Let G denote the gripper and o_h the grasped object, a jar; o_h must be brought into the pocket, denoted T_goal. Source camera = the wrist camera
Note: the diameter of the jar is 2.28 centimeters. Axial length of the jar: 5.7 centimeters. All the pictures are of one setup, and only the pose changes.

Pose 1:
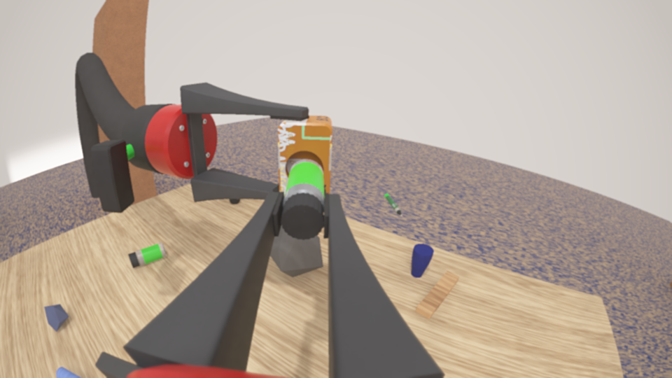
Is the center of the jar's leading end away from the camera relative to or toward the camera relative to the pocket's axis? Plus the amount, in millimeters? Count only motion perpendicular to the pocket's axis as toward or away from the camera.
1.8 mm away

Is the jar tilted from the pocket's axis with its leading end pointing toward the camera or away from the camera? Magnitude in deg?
3.2 degrees toward

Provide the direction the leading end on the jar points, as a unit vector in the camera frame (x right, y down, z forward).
[-0.06, -0.48, 0.88]

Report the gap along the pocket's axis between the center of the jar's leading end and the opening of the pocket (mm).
2.4

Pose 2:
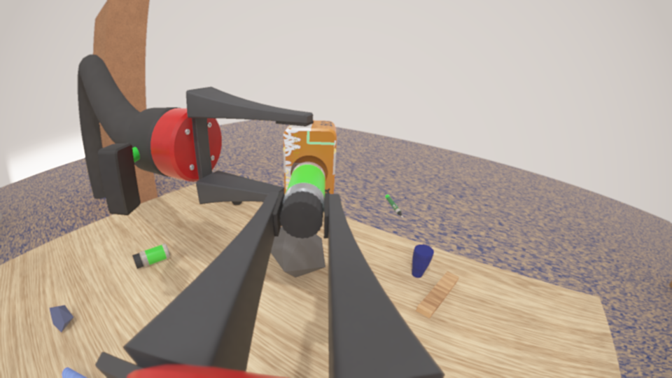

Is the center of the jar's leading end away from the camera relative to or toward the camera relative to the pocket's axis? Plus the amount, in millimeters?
0.0 mm

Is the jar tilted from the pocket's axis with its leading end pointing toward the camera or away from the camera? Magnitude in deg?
0.0 degrees

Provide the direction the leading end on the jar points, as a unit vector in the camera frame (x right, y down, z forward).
[-0.03, -0.42, 0.91]

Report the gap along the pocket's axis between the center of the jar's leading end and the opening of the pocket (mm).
6.6

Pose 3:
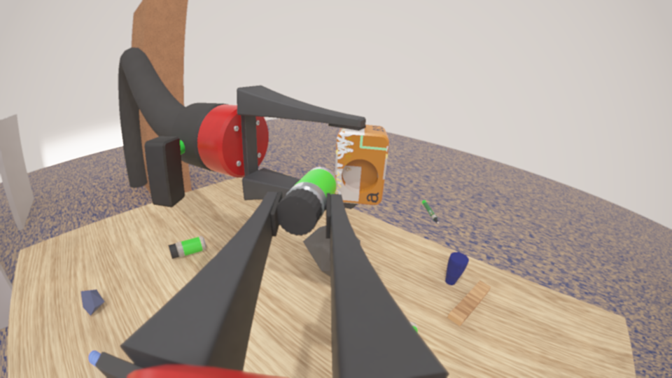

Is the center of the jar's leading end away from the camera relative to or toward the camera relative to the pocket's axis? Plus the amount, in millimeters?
5.3 mm away

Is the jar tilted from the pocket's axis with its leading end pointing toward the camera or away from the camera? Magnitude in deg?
5.0 degrees away

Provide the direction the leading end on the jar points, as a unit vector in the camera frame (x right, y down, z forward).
[0.18, -0.32, 0.93]

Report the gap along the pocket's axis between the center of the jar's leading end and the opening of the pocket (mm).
12.4

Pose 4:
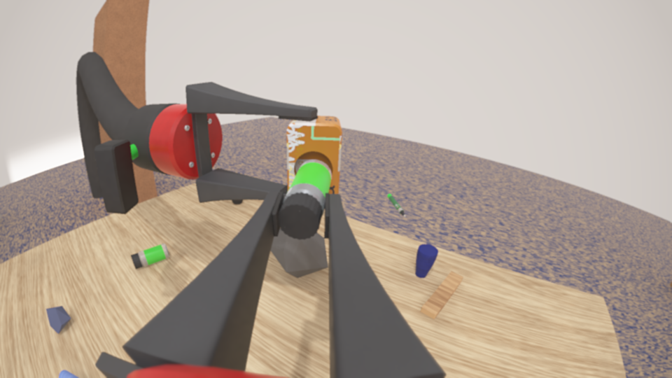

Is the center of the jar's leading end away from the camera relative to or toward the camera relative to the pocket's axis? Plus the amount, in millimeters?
2.3 mm away

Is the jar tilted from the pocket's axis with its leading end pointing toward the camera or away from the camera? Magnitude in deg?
4.2 degrees toward

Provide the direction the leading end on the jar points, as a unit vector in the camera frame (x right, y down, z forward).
[0.08, -0.47, 0.88]

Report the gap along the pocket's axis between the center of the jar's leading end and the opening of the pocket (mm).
1.3

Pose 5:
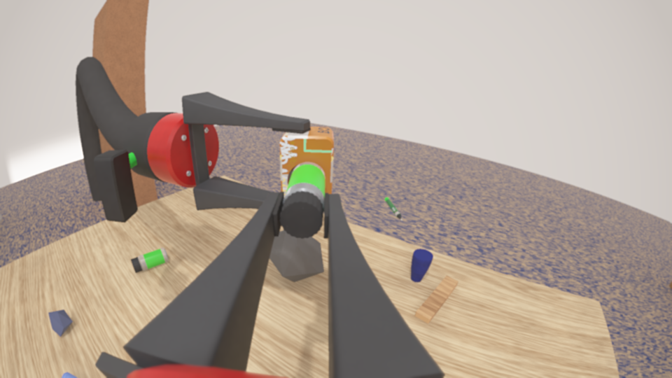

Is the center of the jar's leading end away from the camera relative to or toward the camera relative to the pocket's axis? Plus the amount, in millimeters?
4.5 mm toward

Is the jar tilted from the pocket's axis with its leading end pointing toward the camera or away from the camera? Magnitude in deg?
0.0 degrees

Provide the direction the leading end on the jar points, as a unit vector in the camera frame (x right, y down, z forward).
[-0.03, -0.42, 0.91]

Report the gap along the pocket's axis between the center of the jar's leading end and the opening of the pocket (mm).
1.8

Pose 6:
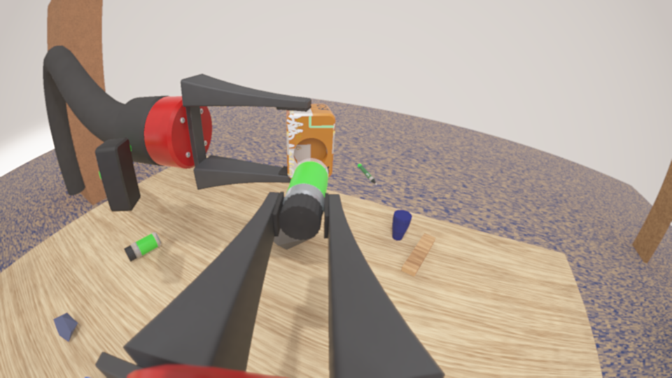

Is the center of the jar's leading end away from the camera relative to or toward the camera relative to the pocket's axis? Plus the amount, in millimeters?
0.1 mm away

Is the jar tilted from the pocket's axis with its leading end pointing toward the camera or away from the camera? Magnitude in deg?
4.0 degrees away

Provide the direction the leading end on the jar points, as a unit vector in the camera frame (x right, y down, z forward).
[0.03, -0.50, 0.87]

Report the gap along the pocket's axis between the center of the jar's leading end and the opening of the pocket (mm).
29.9

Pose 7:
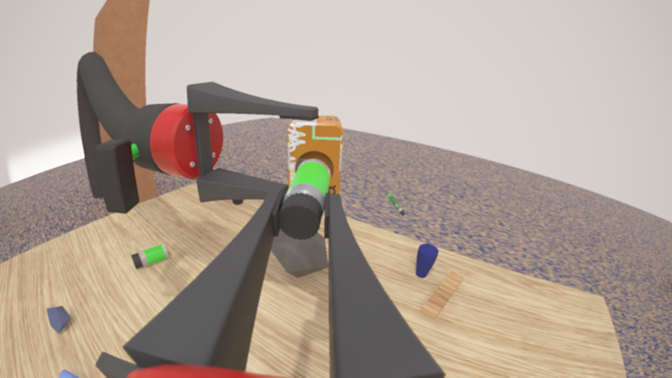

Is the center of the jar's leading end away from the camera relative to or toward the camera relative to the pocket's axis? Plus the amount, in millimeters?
2.1 mm away

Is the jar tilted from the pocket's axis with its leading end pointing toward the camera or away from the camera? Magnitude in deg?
5.0 degrees toward

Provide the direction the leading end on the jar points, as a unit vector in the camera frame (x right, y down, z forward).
[0.07, -0.48, 0.87]

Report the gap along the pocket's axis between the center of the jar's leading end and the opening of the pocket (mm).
1.8

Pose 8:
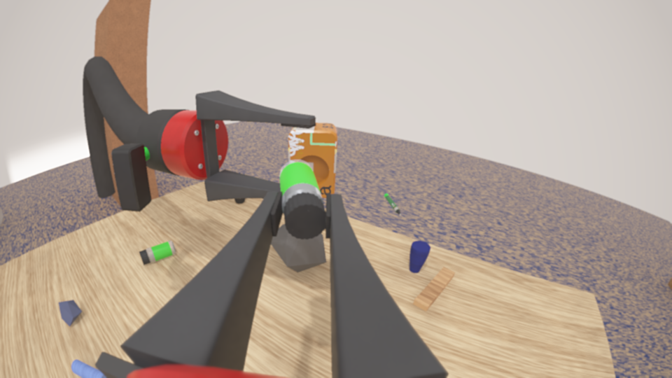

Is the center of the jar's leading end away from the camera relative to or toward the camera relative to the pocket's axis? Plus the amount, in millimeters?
5.1 mm toward

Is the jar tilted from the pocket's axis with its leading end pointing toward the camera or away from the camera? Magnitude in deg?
1.3 degrees toward

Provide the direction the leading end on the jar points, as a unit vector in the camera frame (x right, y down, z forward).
[-0.22, -0.47, 0.85]

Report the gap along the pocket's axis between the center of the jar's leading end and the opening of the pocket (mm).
23.0
